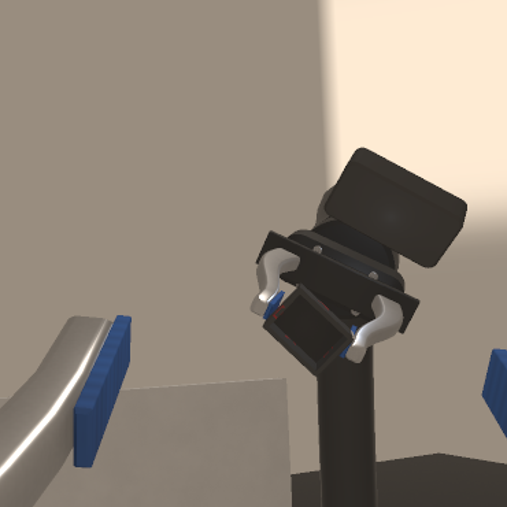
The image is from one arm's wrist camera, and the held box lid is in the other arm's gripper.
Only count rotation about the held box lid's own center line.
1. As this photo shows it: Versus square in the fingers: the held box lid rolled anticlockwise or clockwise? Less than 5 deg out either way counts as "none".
clockwise
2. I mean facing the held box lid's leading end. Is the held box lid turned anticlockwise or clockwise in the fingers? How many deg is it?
clockwise, 18 deg
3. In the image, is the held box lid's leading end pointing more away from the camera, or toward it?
toward
